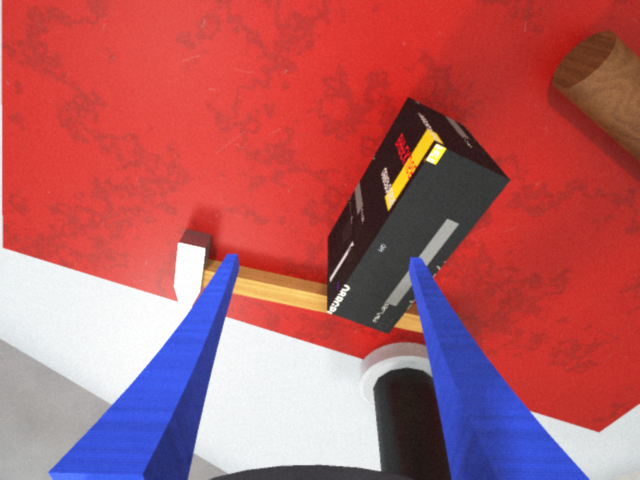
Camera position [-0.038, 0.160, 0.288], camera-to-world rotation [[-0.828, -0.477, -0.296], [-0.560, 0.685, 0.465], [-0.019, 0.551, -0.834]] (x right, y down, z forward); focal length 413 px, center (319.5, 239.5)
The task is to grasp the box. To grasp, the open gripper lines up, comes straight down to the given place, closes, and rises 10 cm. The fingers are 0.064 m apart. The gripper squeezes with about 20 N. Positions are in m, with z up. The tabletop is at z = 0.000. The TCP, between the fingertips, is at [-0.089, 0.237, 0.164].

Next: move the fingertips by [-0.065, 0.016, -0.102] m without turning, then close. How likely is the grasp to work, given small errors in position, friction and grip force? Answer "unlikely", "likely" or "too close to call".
likely

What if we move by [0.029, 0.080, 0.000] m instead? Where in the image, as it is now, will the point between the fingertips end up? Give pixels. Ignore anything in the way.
[167, 351]

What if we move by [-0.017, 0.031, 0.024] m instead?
[313, 375]
